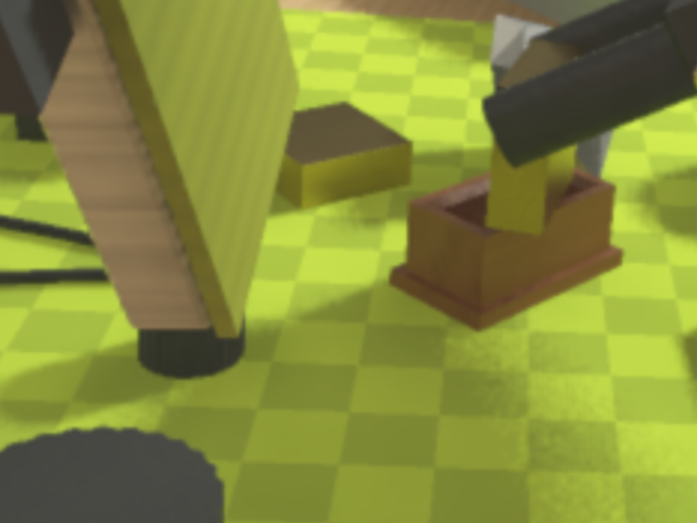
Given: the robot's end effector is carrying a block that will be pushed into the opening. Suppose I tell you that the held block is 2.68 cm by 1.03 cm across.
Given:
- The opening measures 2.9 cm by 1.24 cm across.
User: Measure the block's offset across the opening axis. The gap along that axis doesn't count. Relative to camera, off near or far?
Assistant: Near
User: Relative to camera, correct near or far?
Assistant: Far
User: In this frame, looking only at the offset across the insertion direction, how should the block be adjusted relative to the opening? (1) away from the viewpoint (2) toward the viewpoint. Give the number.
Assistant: 1
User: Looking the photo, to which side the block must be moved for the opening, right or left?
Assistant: Left
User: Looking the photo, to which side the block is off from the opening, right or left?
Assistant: Right
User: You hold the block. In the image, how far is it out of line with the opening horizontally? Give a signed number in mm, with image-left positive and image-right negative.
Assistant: -3 mm
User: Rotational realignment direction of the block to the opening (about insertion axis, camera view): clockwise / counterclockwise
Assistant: clockwise
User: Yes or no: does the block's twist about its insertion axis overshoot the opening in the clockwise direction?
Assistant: No
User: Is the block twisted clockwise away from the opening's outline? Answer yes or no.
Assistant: No
